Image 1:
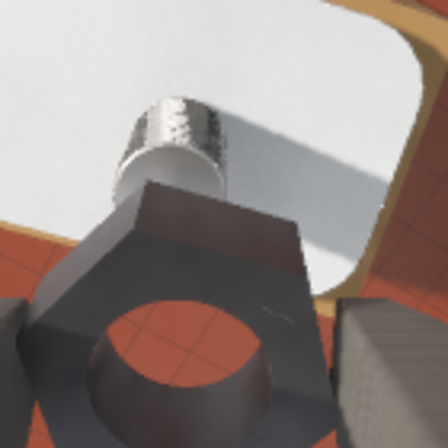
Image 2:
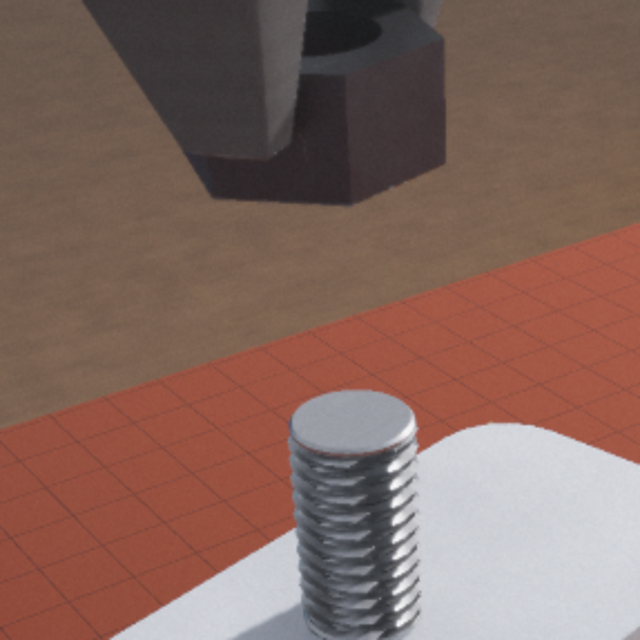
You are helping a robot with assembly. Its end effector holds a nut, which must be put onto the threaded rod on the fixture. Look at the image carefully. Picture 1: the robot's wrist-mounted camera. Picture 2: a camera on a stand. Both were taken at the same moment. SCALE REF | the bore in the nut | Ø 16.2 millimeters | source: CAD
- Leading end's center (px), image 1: (185, 316)
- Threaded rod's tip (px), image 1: (169, 198)
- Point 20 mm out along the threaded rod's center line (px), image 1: (159, 254)
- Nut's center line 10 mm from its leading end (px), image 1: (181, 365)
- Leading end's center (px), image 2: (312, 159)
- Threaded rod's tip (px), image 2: (351, 418)
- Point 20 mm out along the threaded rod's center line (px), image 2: (343, 264)
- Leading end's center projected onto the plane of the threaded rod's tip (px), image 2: (329, 429)
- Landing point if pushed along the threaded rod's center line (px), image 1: (195, 206)
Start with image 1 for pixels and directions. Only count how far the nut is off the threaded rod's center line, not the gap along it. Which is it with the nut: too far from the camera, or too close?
Too far from the camera, 0.7 mm.
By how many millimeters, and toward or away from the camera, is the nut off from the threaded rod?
0.7 mm away from the camera.
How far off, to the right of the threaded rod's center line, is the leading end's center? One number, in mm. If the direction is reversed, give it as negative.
3.6
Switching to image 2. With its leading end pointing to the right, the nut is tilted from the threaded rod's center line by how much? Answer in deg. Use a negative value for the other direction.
0
